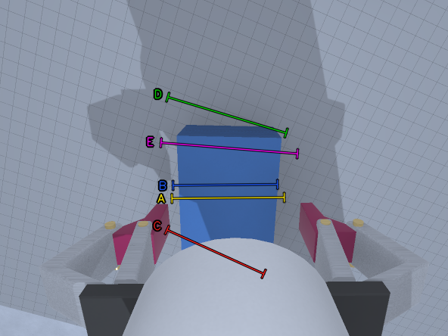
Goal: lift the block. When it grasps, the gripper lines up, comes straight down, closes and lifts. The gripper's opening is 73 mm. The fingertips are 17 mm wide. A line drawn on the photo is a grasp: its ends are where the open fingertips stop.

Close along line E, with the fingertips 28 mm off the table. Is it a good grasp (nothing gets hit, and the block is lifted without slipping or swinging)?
Yes
